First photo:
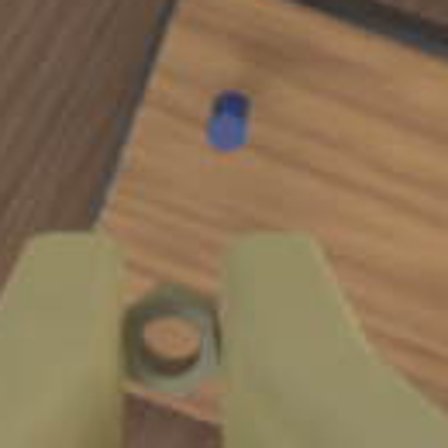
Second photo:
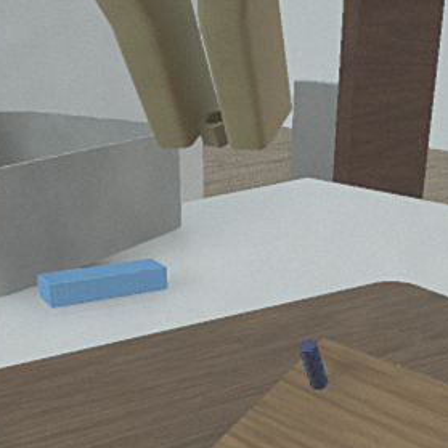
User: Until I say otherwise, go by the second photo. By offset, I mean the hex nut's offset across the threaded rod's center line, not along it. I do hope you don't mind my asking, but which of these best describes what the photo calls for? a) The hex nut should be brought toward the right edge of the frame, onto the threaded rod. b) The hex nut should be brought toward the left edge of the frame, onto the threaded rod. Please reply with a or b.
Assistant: a

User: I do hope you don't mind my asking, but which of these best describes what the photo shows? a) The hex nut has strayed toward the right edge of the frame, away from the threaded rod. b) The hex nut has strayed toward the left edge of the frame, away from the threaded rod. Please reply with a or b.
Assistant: b

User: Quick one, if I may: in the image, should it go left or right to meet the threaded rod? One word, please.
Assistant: right

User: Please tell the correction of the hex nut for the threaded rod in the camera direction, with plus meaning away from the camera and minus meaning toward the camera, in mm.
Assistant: +2.2 mm

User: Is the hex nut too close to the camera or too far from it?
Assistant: Too close

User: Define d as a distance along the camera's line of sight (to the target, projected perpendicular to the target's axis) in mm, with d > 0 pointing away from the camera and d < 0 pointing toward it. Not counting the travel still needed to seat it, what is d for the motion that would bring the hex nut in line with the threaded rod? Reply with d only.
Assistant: 2.2
